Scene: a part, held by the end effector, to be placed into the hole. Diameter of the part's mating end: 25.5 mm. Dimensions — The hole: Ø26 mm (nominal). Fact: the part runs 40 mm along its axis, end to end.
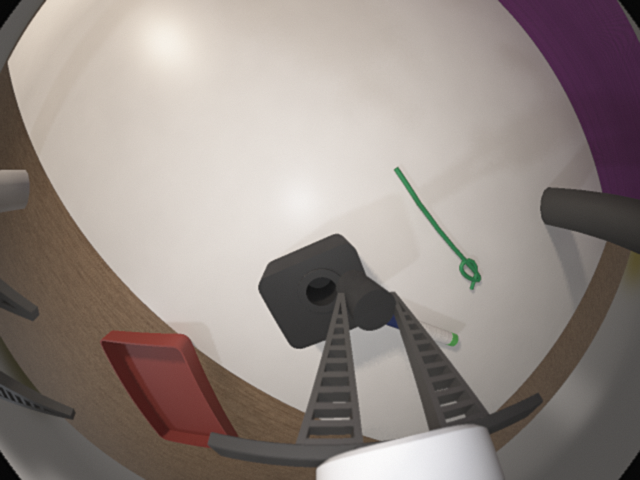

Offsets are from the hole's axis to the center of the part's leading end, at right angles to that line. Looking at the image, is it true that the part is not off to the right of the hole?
No
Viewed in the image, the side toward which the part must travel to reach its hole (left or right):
Left
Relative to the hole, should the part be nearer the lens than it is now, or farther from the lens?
Farther
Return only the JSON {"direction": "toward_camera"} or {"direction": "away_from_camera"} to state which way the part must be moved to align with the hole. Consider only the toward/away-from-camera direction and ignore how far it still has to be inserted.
{"direction": "away_from_camera"}
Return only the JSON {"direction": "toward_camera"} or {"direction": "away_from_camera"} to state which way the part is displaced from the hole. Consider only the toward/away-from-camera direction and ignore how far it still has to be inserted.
{"direction": "toward_camera"}
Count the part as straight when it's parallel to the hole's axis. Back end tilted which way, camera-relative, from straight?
Away from the camera.
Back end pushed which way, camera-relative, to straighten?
Toward the camera.
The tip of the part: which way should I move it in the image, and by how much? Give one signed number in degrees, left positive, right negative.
-7.0°
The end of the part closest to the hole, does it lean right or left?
It leans left.
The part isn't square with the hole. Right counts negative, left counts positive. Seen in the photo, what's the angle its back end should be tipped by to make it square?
7.0°
